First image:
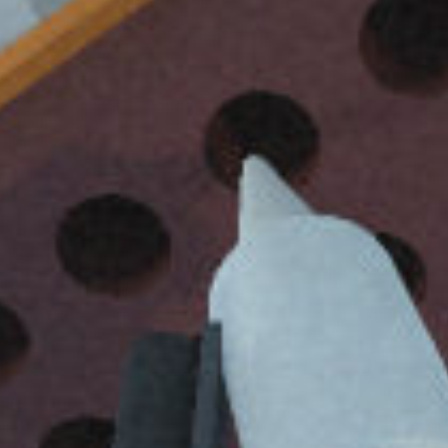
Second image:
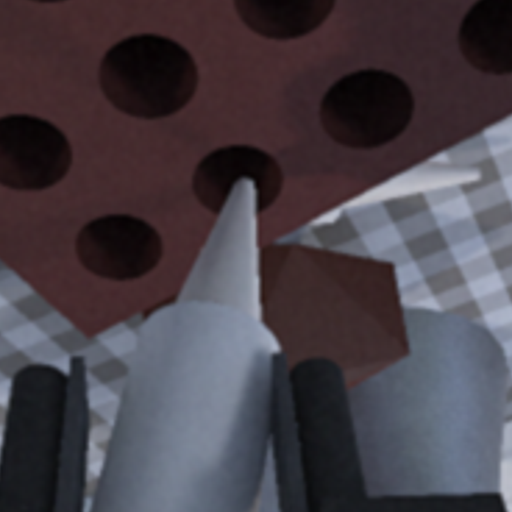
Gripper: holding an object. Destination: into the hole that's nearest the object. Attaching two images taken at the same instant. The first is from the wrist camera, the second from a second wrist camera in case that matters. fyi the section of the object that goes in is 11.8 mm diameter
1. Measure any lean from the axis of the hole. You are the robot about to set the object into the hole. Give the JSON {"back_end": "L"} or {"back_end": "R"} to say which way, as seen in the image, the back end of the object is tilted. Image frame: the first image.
{"back_end": "R"}

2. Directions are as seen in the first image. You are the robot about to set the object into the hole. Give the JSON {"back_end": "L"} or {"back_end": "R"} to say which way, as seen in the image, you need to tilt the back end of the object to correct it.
{"back_end": "L"}

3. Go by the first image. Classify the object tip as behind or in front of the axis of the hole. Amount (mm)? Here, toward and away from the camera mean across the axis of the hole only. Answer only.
1.3 mm behind

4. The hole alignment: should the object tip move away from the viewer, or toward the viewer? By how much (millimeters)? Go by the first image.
1.3 mm toward

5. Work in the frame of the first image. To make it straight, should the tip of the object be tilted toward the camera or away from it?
The tip should be tilted 3° toward the camera.
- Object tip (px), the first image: (254, 166)
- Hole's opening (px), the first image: (262, 146)
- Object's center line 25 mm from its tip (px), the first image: (294, 274)
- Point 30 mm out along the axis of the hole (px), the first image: (249, 286)
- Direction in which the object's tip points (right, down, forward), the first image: [-0.26, -0.44, 0.86]
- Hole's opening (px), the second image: (237, 182)
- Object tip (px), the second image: (244, 185)
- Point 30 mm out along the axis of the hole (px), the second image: (250, 341)
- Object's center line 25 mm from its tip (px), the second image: (216, 319)
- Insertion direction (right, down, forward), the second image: [-0.07, -0.70, 0.71]
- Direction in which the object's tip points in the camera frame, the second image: [0.12, -0.71, 0.70]
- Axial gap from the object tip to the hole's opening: 2.4 mm
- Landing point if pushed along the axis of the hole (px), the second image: (243, 174)
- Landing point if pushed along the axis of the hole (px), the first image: (255, 157)
